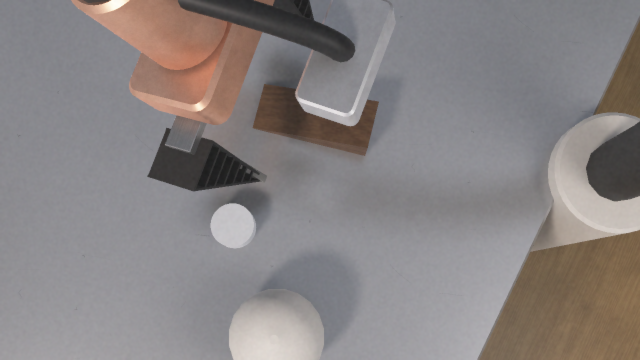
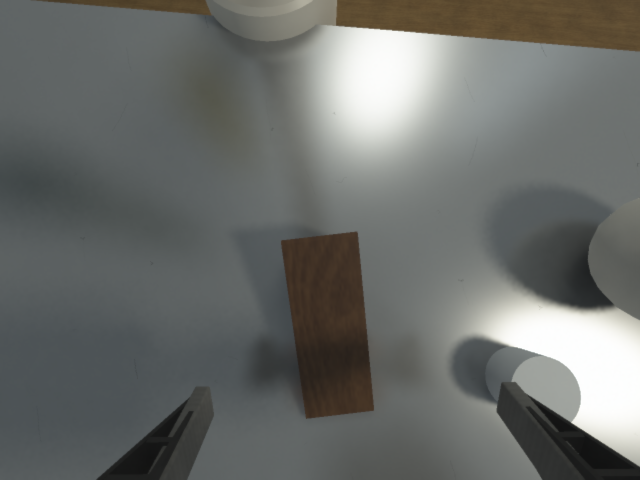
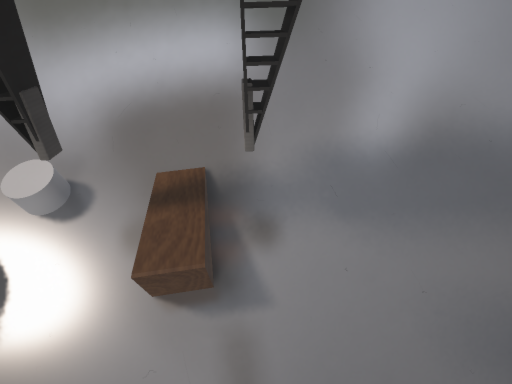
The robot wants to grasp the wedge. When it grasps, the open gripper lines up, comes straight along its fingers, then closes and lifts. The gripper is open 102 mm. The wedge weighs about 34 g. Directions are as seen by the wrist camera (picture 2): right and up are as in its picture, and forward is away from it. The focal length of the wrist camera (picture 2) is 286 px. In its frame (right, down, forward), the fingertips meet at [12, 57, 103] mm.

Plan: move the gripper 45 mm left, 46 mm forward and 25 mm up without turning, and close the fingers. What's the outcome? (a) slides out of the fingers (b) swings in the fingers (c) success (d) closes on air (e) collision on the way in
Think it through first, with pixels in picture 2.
Open fingertips: [159, 303] and [354, 299]
Their height above the table: 10 mm
Way in: a finger hits the wedge at [359, 323].
Answer: e

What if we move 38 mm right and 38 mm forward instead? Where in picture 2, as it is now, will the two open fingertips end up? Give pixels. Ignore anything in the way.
[318, 357] and [527, 354]

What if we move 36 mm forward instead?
[240, 359] and [451, 355]

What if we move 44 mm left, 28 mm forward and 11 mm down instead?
[139, 391] and [363, 388]

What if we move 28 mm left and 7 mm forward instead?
[147, 390] and [413, 386]

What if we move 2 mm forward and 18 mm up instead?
[214, 349] and [494, 344]

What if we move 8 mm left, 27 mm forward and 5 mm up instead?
[218, 356] and [443, 353]
